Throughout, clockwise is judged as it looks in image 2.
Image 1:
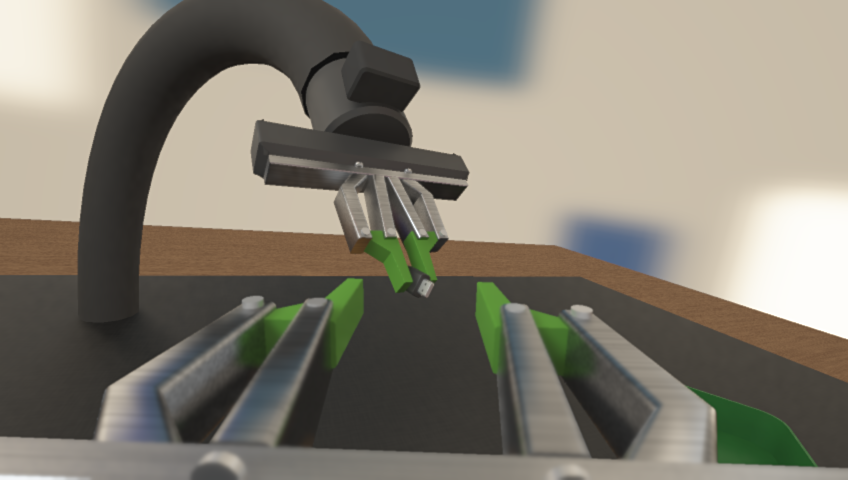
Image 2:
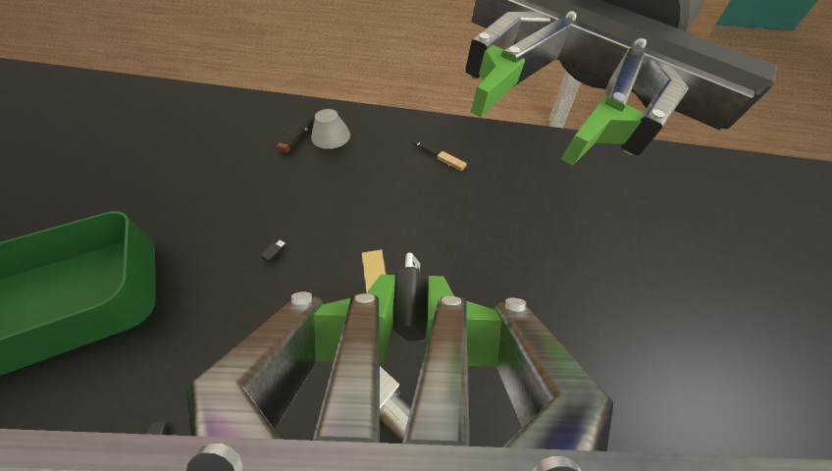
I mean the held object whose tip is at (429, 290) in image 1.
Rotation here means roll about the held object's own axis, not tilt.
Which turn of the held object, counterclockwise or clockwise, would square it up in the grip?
clockwise
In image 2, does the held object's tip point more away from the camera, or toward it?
away
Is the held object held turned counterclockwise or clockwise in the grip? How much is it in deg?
24° counterclockwise
